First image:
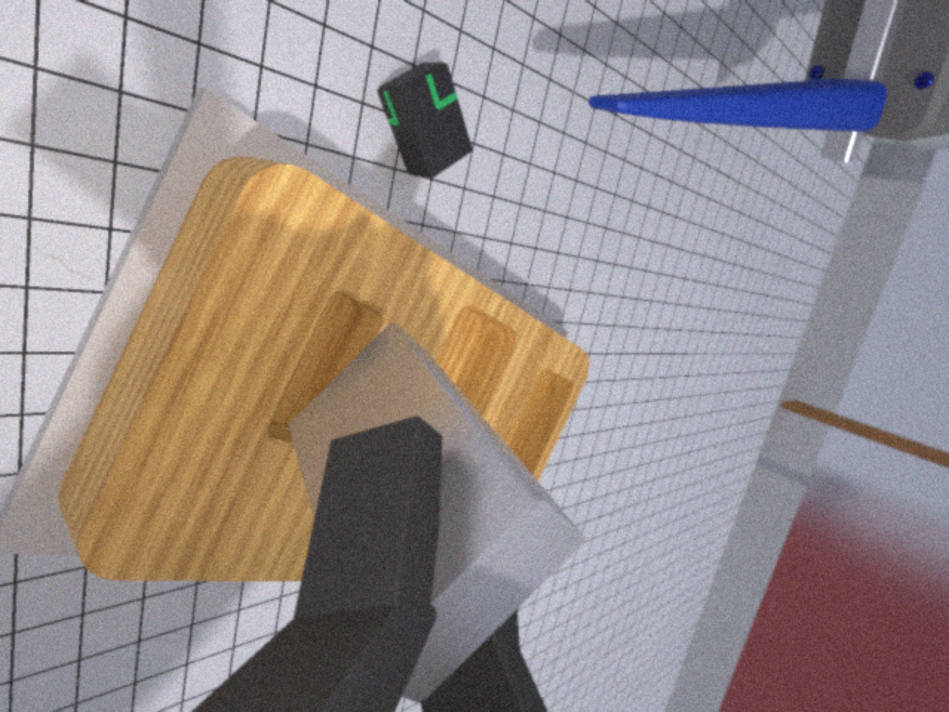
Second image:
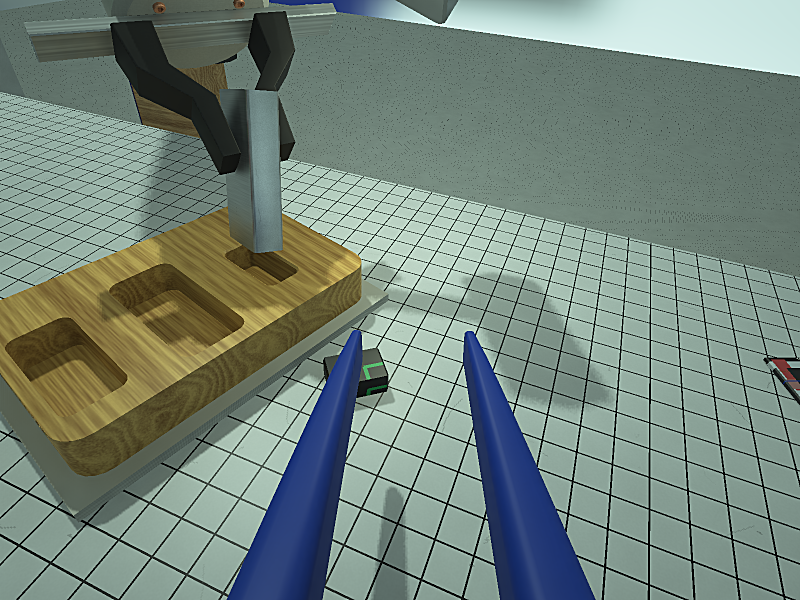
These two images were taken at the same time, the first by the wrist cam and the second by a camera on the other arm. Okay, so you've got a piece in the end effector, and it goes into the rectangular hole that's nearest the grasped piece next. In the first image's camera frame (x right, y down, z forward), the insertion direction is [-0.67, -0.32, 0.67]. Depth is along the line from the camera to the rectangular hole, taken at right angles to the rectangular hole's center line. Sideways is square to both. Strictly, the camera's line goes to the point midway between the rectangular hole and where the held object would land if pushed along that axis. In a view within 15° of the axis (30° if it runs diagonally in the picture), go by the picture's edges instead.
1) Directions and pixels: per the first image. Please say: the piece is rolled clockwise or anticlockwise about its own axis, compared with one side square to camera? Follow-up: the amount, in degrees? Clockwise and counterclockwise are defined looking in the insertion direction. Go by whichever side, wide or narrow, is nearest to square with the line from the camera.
20 degrees anticlockwise

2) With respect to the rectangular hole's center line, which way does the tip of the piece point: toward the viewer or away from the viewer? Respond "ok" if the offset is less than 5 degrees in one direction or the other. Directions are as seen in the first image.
away

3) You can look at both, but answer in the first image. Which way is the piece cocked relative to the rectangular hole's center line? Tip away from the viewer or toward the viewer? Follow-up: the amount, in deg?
12 degrees away

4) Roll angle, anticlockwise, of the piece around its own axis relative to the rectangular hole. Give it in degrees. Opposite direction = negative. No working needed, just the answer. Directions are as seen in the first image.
-15

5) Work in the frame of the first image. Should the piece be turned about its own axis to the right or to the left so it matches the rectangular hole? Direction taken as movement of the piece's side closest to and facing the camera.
left

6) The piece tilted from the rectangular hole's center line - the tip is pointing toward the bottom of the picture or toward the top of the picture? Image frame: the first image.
up
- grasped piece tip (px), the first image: (360, 390)
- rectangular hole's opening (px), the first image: (331, 374)
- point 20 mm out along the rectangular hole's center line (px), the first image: (376, 404)
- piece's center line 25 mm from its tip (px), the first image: (391, 446)
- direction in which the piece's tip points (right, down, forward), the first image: [-0.40, -0.41, 0.82]
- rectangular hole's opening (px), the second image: (259, 261)
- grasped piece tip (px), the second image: (255, 242)
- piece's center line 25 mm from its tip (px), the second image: (252, 189)
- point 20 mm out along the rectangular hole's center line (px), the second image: (254, 226)
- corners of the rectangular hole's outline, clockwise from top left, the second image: (221, 253), (250, 239), (299, 269), (270, 286)
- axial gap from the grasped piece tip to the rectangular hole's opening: 11.7 mm
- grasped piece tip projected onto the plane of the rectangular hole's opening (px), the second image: (258, 262)
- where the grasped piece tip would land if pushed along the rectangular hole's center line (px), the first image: (334, 373)
